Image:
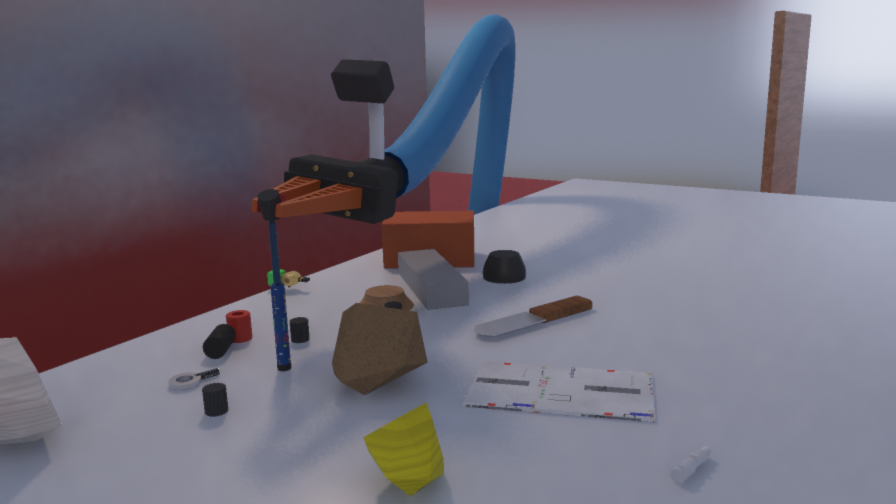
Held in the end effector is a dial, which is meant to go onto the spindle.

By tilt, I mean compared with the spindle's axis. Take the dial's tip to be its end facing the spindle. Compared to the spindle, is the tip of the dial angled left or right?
Right.
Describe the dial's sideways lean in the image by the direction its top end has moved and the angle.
Left, 8.9°
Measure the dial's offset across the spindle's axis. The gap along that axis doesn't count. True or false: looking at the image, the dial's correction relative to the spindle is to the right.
False
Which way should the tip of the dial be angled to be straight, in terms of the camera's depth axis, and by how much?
Toward the camera, 22.3°
